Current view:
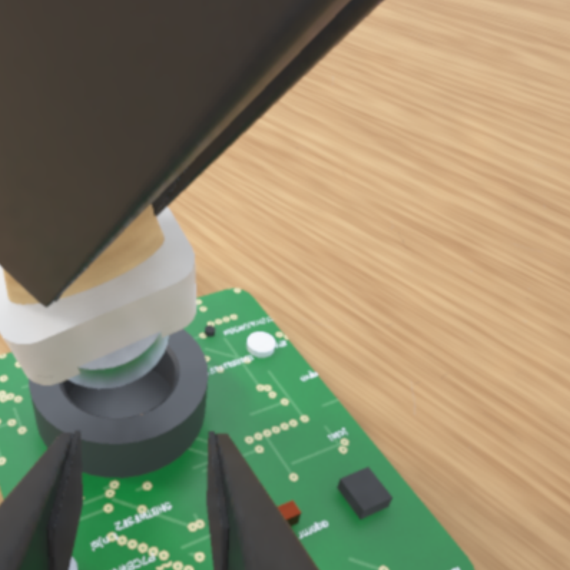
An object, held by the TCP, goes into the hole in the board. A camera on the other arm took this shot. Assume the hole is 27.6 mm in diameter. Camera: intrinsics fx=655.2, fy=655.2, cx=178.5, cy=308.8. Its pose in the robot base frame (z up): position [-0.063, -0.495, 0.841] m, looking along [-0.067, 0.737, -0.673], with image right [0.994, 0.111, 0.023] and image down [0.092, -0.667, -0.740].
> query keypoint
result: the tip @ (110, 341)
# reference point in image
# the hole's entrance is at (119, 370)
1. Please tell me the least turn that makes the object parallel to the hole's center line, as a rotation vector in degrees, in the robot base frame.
[-19, 2, 0]
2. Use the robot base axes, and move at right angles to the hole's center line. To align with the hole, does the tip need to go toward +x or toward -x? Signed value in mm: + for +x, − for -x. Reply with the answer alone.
0
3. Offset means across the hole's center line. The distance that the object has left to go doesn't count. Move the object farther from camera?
Yes
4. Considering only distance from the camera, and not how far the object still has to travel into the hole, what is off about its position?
It is too close to the camera
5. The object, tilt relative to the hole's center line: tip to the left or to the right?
right
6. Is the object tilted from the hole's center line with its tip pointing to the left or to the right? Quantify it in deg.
6° right
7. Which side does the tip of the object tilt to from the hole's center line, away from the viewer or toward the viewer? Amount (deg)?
18° away
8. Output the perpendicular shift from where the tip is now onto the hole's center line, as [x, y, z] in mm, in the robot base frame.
[0.3, 6.1, 0.0]
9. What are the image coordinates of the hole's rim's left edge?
(61, 374)
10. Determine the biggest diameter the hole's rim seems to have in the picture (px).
114
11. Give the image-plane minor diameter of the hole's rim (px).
84
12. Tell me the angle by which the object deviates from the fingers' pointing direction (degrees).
27
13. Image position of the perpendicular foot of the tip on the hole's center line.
(116, 322)
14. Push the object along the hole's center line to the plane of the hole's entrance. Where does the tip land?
(113, 389)
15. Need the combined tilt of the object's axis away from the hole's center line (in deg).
19
